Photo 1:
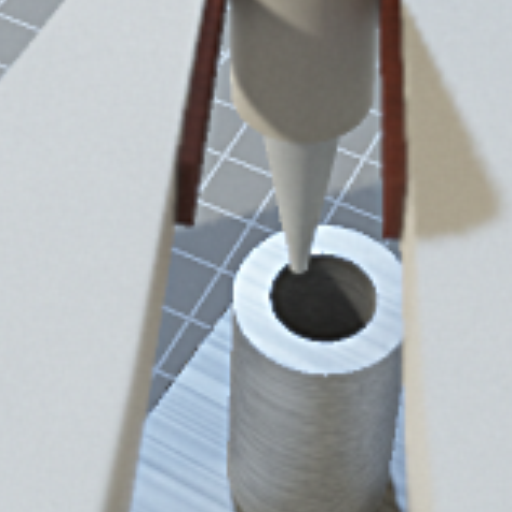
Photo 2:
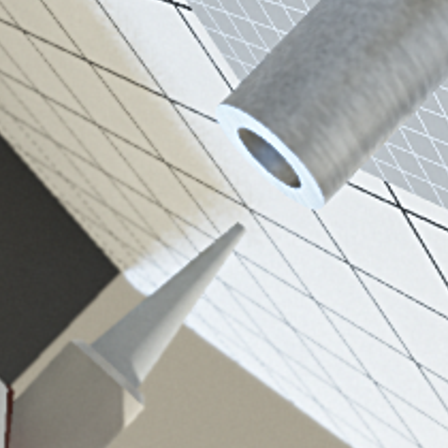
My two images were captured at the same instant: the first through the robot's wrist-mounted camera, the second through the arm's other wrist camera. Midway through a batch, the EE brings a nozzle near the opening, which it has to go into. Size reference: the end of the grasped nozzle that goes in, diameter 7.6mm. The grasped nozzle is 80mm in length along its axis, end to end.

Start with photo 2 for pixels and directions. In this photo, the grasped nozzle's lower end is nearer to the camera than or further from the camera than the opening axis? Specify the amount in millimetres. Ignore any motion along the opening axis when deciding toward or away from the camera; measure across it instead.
Nearer, 2 mm

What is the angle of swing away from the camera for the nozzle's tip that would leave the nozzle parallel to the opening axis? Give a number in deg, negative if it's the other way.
+1

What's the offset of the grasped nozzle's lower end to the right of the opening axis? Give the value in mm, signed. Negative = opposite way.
+3
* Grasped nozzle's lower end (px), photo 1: (298, 266)
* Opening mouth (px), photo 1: (323, 297)
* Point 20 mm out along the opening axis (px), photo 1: (335, 159)
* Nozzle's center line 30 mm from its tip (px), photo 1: (304, 30)
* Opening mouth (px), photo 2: (269, 158)
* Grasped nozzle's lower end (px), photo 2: (242, 226)
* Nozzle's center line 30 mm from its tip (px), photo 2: (67, 416)
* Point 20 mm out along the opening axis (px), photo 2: (150, 280)
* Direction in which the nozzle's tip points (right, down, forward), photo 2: [0.67, -0.74, -0.05]
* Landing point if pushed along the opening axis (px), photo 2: (292, 174)
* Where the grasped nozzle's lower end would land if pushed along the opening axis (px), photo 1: (294, 320)

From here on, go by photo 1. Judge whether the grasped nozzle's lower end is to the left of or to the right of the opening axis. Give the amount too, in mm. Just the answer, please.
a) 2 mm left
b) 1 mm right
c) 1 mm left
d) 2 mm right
a

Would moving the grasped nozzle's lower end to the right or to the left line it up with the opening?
Right
